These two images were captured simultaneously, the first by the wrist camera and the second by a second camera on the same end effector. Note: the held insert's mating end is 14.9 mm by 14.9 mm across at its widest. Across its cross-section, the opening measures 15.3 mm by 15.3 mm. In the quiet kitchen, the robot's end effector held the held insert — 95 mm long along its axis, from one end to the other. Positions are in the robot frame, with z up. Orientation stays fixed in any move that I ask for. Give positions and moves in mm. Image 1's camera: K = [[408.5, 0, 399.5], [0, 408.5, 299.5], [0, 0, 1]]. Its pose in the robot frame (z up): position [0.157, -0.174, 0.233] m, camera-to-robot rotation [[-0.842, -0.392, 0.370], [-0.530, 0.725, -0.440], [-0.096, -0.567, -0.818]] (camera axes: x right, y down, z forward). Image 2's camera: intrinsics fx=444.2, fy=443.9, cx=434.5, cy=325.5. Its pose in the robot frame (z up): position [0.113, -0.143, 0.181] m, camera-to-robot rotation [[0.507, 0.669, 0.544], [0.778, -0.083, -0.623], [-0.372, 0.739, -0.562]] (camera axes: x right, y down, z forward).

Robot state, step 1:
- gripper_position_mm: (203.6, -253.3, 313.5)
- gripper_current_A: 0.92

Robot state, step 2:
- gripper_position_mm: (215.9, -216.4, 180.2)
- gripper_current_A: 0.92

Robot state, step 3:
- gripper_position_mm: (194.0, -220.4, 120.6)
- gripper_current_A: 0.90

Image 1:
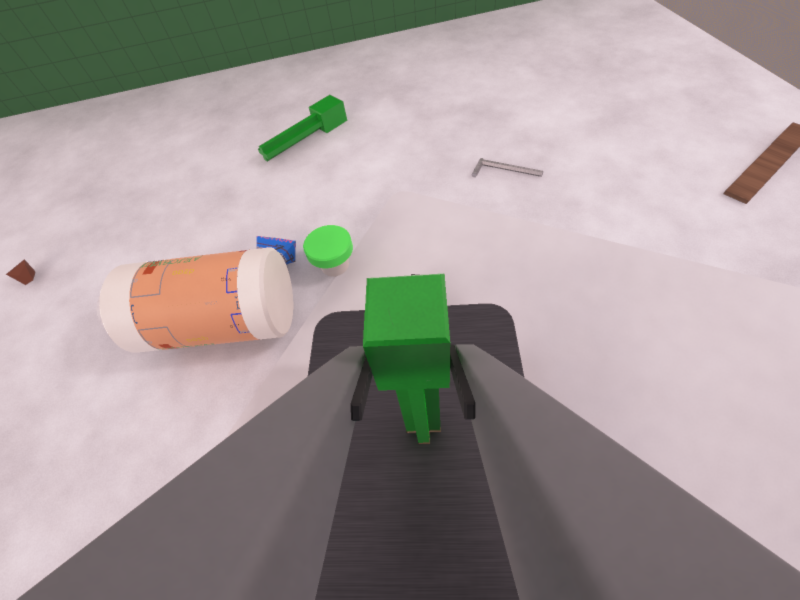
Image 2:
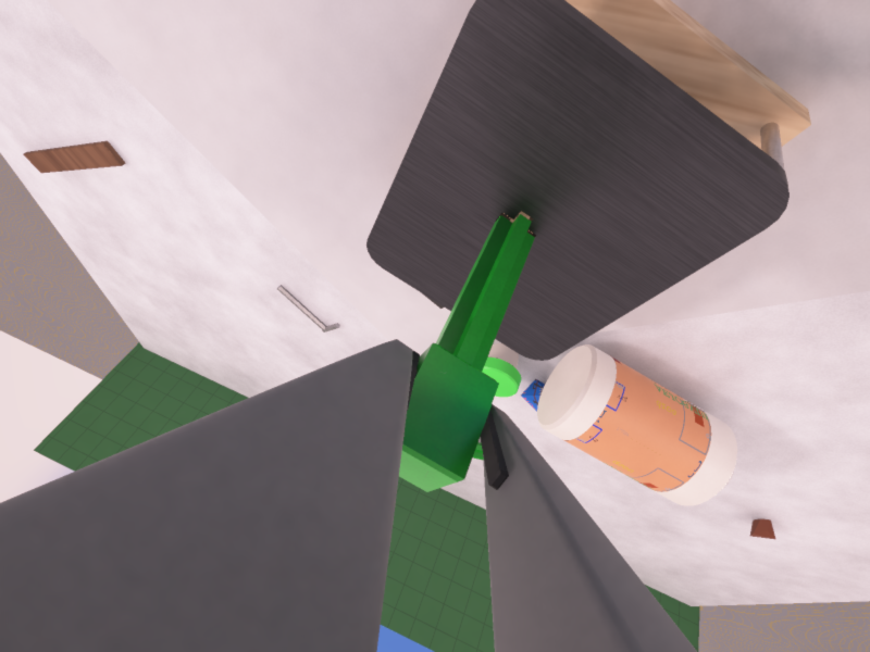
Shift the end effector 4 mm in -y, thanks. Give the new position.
(194.0, -224.4, 120.6)
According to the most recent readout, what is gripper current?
0.90 A
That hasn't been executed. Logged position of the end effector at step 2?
(215.9, -216.4, 180.2)
